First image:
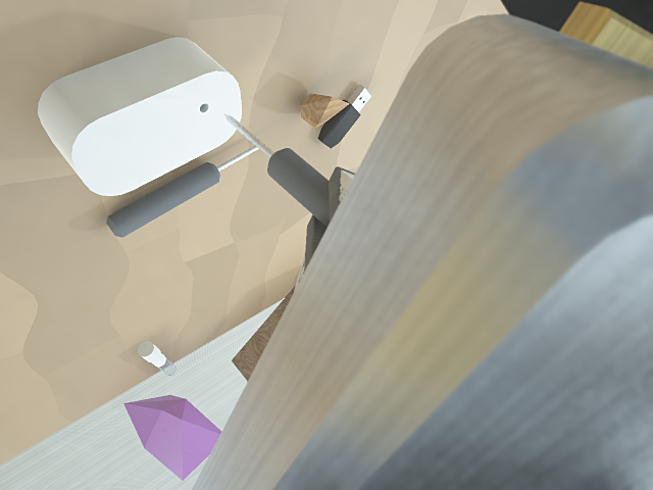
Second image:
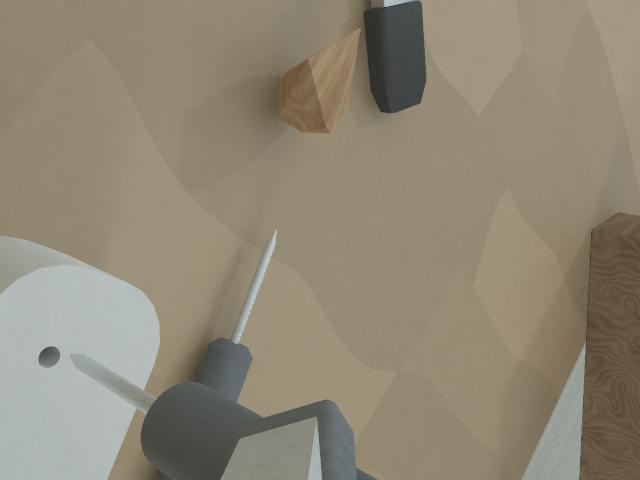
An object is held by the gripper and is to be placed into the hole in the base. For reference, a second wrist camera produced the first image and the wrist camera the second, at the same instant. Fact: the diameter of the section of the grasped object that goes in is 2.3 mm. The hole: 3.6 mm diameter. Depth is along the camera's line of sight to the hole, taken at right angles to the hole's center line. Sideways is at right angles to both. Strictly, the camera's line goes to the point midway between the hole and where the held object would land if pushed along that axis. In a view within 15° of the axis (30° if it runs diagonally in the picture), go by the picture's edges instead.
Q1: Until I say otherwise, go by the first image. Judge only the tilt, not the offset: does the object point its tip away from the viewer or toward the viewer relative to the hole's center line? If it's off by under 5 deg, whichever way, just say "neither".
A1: neither
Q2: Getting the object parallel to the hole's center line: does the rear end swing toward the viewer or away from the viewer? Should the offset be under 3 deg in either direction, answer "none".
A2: none
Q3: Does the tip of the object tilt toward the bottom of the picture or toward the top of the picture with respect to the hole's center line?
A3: Down
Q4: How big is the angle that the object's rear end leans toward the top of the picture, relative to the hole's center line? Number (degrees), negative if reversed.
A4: 2
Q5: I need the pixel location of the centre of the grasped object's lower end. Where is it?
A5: (224, 114)
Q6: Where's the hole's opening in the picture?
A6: (204, 108)
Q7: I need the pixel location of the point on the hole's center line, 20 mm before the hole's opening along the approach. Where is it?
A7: (238, 140)
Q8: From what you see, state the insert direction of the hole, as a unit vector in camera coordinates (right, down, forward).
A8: [-0.67, -0.65, 0.36]
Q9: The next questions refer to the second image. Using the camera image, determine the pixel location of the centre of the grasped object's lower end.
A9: (70, 354)
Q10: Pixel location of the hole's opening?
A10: (49, 357)
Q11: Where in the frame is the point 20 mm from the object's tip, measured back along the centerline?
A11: (139, 398)
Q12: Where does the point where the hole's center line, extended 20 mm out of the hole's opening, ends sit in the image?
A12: (112, 401)
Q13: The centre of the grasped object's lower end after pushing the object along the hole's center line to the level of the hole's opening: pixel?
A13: (46, 338)
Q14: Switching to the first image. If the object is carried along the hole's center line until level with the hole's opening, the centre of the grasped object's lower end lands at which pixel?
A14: (210, 100)
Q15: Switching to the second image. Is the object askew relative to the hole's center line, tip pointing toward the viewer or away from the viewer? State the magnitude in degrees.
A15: 2 deg away
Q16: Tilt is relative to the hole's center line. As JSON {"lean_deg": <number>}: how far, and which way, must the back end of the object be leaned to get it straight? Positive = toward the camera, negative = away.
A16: {"lean_deg": -2}
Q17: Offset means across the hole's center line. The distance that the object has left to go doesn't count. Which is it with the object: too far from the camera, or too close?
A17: Too close to the camera, 2 mm.
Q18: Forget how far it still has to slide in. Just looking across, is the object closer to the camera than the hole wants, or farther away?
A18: closer
